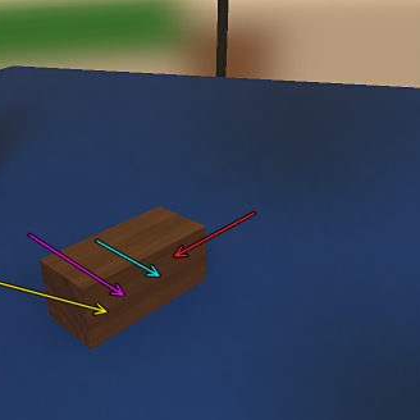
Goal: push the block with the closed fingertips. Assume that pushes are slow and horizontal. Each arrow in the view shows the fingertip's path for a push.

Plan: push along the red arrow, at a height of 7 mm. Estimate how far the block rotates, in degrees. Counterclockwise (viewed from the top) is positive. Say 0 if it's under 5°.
0
